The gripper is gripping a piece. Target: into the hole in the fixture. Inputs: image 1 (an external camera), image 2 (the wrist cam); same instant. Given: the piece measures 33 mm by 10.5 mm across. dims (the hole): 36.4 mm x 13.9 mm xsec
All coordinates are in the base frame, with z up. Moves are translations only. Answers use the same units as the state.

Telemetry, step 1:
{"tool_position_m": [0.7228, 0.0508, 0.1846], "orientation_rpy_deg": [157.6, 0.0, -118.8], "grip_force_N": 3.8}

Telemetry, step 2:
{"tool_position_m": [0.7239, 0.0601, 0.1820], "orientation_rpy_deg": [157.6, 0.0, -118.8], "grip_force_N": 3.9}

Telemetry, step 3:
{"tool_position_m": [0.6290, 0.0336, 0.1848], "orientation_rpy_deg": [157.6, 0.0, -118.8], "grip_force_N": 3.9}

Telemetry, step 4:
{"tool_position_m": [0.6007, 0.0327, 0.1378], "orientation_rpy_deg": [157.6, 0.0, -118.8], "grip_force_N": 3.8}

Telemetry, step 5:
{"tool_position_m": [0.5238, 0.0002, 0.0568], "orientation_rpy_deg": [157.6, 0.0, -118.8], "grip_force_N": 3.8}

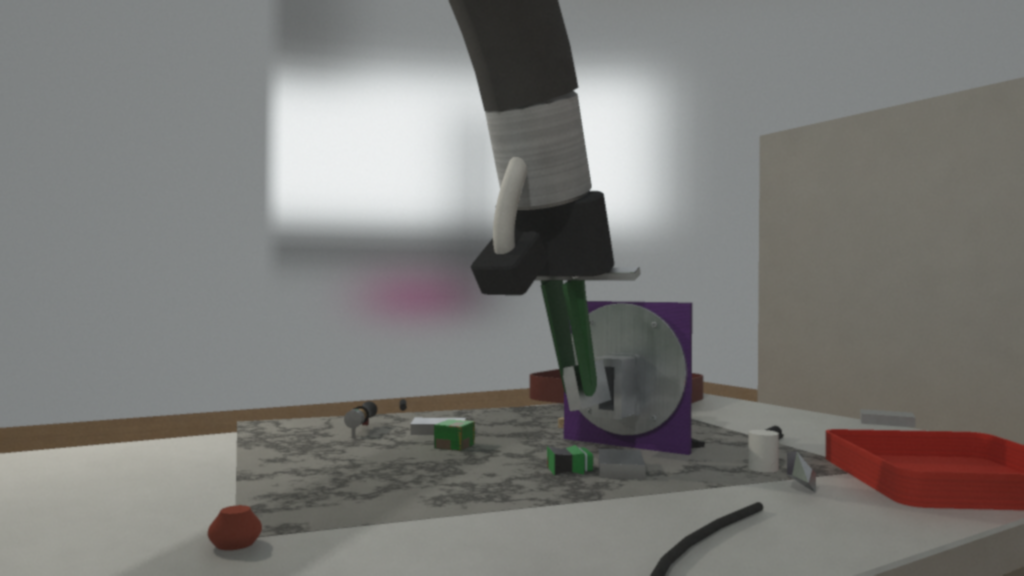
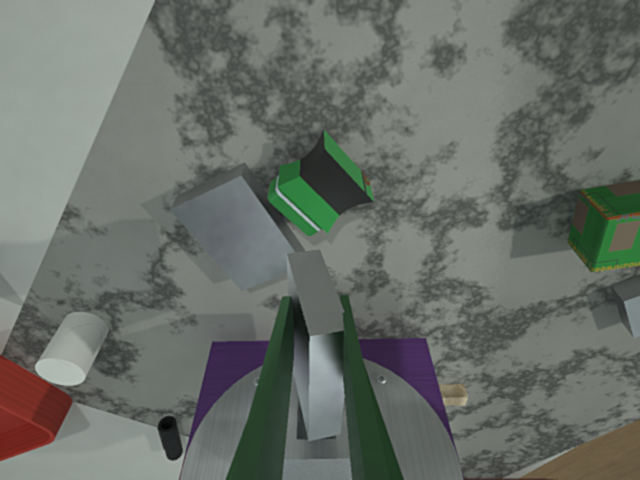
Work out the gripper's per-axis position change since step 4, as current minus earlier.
[-0.0769, -0.0325, -0.0810]
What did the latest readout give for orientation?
[157.6, 0.0, -118.8]
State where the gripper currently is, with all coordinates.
[0.5238, 0.0002, 0.0568]
